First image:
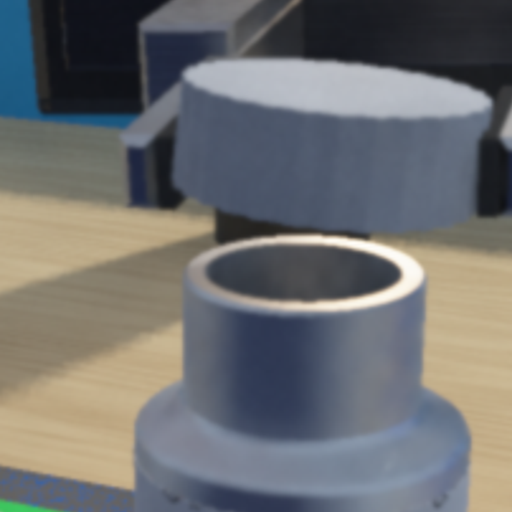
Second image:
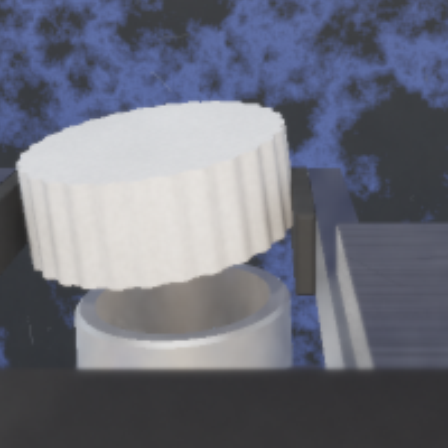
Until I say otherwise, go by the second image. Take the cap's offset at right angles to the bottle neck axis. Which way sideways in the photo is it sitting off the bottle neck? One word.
left
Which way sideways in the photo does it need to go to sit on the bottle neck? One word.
right
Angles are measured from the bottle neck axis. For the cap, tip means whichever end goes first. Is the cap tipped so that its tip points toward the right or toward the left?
Its tip points toward the right.
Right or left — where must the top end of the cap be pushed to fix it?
It must be pushed to the right.
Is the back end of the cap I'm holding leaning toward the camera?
Yes.
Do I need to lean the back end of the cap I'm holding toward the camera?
No.
